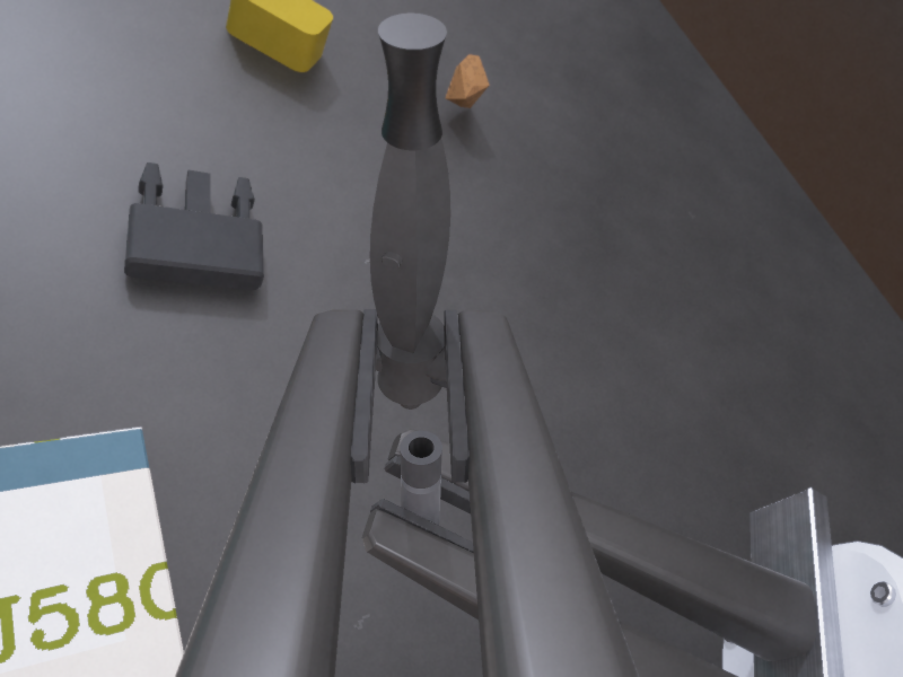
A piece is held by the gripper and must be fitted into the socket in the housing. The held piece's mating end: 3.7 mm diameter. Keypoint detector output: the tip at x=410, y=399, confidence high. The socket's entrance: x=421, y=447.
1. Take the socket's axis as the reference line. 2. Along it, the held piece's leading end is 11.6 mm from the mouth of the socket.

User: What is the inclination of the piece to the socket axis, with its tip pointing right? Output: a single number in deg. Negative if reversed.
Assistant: 0

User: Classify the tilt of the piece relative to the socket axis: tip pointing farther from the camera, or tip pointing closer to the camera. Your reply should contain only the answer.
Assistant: Farther

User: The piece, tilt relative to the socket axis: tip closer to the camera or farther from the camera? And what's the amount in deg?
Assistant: Farther, 6 deg

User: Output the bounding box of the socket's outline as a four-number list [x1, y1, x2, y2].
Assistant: [408, 437, 434, 457]

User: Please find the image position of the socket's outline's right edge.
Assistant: x=434, y=447

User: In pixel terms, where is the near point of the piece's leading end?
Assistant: x=410, y=409

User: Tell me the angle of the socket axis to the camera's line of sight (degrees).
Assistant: 37 deg

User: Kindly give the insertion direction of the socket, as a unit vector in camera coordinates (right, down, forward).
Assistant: [-0.03, 0.71, 0.71]

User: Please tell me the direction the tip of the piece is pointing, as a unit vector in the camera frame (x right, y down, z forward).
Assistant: [-0.04, 0.63, 0.78]

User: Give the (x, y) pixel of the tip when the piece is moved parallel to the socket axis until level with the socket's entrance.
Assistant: x=410, y=446

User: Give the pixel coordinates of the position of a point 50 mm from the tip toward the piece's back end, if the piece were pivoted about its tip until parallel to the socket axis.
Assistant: x=408, y=94

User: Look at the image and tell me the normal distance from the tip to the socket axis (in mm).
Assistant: 1.7 mm
